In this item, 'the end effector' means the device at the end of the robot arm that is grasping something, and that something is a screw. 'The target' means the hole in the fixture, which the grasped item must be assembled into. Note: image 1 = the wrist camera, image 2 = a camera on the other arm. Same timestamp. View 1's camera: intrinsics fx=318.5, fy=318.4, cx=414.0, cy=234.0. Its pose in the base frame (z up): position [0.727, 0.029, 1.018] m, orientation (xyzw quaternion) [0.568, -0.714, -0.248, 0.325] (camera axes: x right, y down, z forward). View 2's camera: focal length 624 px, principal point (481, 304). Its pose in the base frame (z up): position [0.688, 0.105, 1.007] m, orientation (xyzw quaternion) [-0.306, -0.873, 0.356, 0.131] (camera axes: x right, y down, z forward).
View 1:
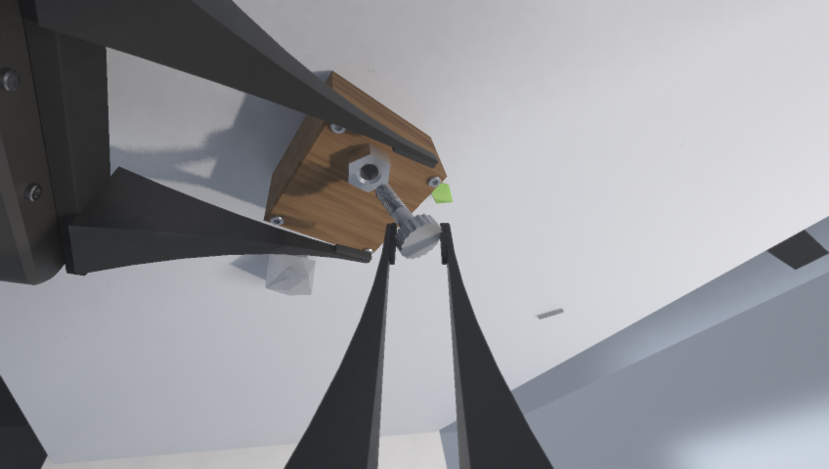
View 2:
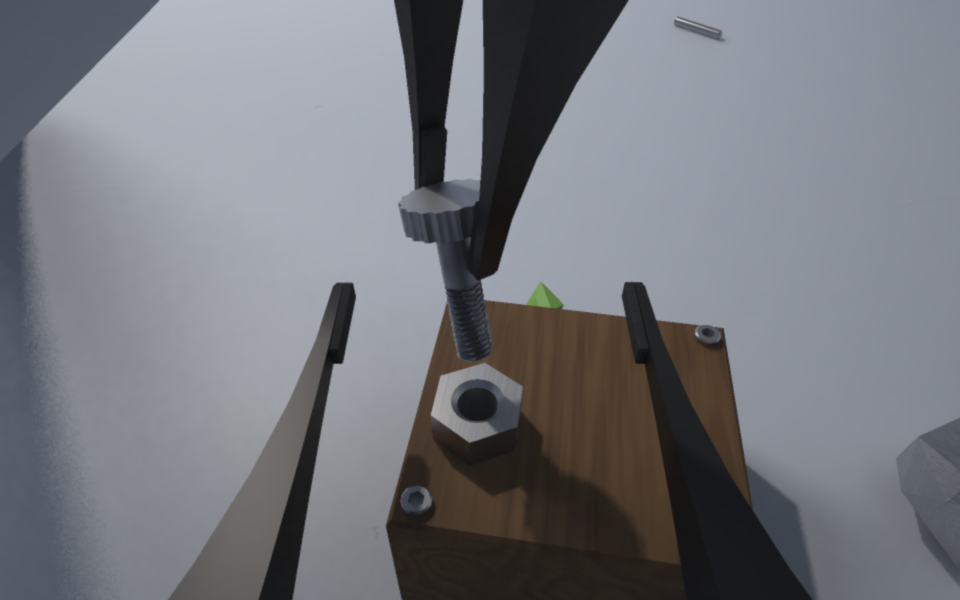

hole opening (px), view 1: (369, 174)
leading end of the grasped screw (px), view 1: (382, 190)
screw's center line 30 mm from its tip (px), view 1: (414, 231)
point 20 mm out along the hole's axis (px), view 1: (373, 201)
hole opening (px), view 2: (477, 400)
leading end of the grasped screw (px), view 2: (475, 352)
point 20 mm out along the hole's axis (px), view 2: (478, 342)
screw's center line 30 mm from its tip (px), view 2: (452, 225)
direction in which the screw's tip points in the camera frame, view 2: [0.14, 0.87, 0.47]
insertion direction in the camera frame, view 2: [-0.01, 0.70, 0.71]
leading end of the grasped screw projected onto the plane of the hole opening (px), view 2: (475, 381)
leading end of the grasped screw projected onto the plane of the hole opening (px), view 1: (379, 176)
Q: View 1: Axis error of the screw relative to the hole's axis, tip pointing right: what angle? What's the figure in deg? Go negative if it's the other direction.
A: -19
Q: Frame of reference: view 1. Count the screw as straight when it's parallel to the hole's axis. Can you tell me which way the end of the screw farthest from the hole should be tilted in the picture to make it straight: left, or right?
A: Left
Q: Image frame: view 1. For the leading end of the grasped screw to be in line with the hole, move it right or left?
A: left
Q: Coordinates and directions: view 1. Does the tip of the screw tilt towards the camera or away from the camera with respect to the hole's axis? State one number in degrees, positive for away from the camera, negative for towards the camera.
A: -2
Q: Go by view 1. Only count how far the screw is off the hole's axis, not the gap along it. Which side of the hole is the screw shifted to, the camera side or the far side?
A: The far side, 2.3 mm.
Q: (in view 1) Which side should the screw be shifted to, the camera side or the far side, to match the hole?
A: The camera side, 2.3 mm.
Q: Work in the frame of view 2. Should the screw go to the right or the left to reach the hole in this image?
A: The right
